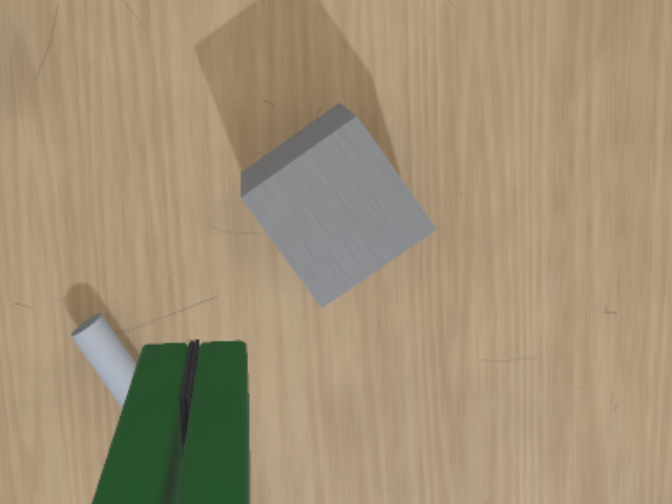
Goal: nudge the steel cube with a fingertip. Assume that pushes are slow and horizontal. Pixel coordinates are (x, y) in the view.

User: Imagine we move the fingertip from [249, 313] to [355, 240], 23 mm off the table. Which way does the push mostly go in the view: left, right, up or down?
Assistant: right

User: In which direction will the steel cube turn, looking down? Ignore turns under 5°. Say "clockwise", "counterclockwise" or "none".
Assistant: counterclockwise
